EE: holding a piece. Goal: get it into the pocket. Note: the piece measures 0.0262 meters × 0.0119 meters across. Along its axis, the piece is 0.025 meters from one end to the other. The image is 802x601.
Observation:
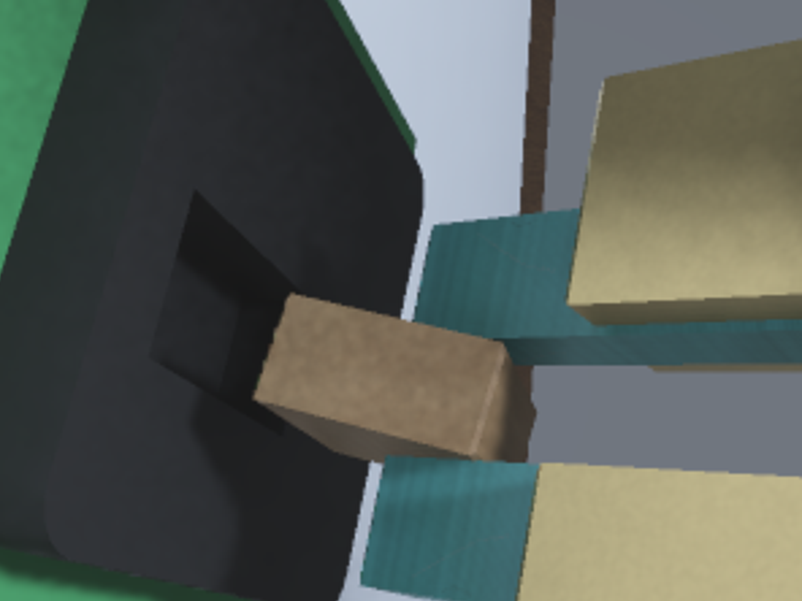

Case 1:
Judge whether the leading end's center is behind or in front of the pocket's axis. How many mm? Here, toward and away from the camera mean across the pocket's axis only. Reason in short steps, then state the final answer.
Leading end at (310, 378), pocket at (243, 326)
Gap along the axis ≈ 10.3 mm
Pushed straight in, it lands at (232, 370)
Its miss has a component of 6.5 px toward the viewer
Scale that way ≈ 4.18 px/mm
Offset = 6.5 / 4.18 = 1.6 mm
Final answer: in front, 1.6 mm
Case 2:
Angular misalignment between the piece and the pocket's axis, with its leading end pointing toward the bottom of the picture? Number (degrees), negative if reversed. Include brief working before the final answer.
Leading end at (310, 378)
20 mm back along its center line: (470, 419)
If it were straight, that would be at (473, 397)
The difference has a component of 22.5 px toward the bottom of the picture
At about 8.93 px/mm, that's 22.5 / 8.93 = 2.5 mm
Its back end leans asin(2.5 / 20) = 7° that way, so its leading end points toward the top of the picture
Final answer: -7
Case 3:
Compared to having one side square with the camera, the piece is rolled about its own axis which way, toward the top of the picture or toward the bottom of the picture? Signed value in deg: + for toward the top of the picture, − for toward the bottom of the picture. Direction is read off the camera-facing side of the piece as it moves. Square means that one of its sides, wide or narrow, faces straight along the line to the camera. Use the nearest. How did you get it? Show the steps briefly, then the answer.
Across its leading end, its midline runs from (295, 422) to (324, 336)
Square to the camera, that would run from (298, 423) to (321, 334)
So it's rolled about 11° toward the top of the picture
Final answer: +11
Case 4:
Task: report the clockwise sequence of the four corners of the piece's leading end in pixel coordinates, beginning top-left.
(286, 298), (356, 366), (330, 445), (252, 394)
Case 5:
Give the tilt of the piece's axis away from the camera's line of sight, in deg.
66°
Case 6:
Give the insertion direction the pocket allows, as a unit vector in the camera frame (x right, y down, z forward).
[-0.96, -0.11, 0.27]
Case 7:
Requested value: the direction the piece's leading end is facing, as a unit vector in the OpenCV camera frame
[-0.94, -0.23, 0.25]
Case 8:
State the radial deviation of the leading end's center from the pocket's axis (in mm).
5.6 mm
